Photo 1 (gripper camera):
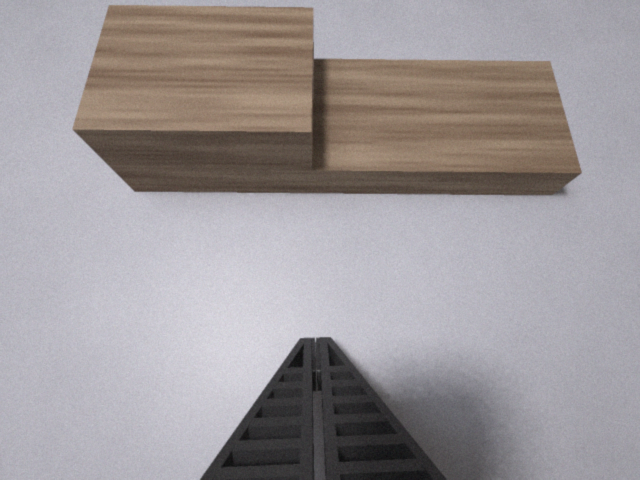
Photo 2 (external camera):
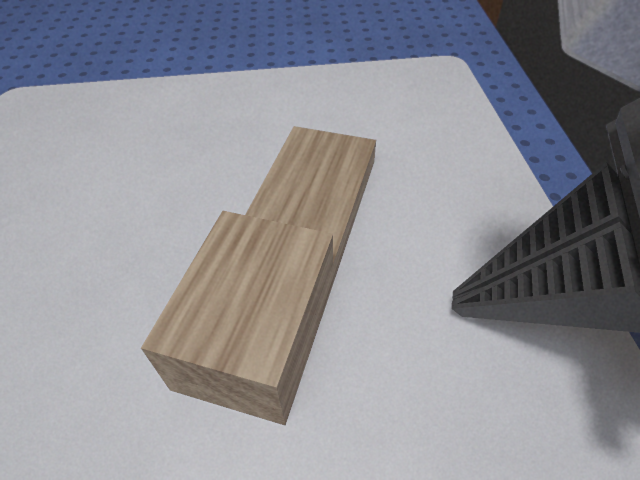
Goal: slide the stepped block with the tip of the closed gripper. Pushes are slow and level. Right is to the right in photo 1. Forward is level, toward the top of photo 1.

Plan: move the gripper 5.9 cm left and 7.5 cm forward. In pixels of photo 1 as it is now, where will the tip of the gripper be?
(159, 136)

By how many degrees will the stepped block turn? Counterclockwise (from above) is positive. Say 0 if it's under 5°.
-15

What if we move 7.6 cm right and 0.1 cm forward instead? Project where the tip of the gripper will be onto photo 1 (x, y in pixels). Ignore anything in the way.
(564, 343)

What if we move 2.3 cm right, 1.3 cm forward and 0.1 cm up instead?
(390, 303)
